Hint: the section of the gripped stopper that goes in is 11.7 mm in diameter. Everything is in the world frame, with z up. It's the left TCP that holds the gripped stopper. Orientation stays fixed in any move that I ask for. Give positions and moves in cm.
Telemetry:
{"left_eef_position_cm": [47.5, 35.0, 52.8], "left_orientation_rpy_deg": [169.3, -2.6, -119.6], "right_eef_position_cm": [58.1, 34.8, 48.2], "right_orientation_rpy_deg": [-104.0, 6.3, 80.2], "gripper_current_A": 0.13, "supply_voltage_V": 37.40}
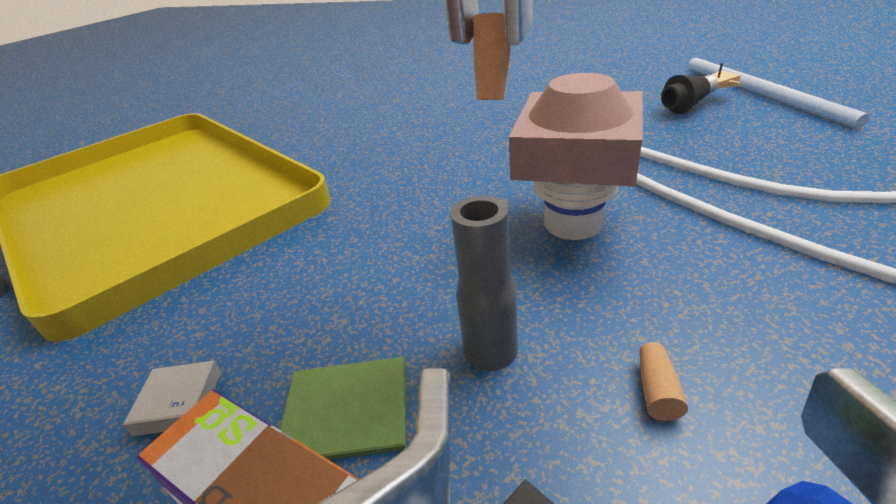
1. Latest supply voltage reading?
37.40 V

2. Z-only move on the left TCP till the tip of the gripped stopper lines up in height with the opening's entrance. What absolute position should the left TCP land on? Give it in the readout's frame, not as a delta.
[47.5, 35.0, 50.2]
